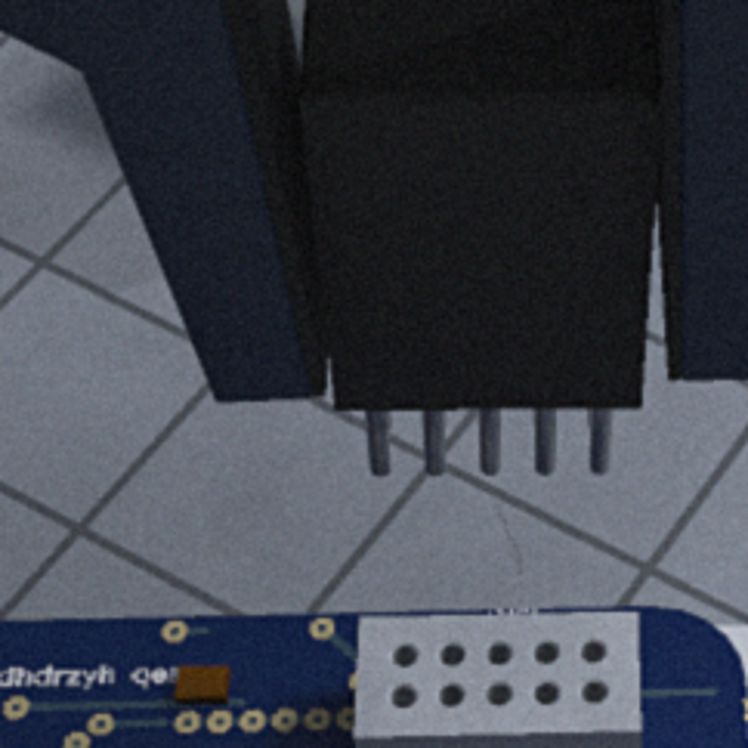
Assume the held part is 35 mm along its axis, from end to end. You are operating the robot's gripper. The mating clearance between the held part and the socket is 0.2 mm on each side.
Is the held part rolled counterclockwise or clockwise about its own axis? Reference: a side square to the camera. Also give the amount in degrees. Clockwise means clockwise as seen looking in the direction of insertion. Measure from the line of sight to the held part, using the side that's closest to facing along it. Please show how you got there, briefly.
Across its leading end, its midline runs from [370, 446] to [608, 444]
Square to the camera, that would run from [370, 447] to [608, 443]
So it's rolled about 0°
Answer: 0°

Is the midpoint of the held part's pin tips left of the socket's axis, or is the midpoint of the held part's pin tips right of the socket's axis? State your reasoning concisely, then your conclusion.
Leading end at [490, 445], socket at [498, 673]
Gap along the axis ≈ 26.5 mm
Pushed straight in, it lands at [509, 660]
Its miss has a component of 12.2 px right
Scale that way ≈ 13.55 px/mm
Offset = 12.2 / 13.55 = 0.9 mm
Answer: Right

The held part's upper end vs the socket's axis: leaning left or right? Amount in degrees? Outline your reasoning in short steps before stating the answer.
Leading end at [490, 445]
30 mm back along its center line: [483, 109]
If it were straight, that would be at [460, 108]
The difference has a component of 22.7 px right
At about 18.7 px/mm, that's 22.7 / 18.7 = 1.2 mm
Its upper end leans asin(1.2 / 30) = 2° that way, so its leading end points left
Answer: Right, 2°

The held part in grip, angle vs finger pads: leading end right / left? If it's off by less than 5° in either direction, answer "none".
none

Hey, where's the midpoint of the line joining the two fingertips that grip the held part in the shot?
[496, 306]

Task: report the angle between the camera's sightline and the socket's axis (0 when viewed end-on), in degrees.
31°

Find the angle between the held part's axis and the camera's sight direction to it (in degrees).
37°

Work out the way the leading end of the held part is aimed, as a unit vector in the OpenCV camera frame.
[-0.05, 0.54, 0.84]

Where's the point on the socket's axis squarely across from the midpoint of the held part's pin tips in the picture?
[477, 458]
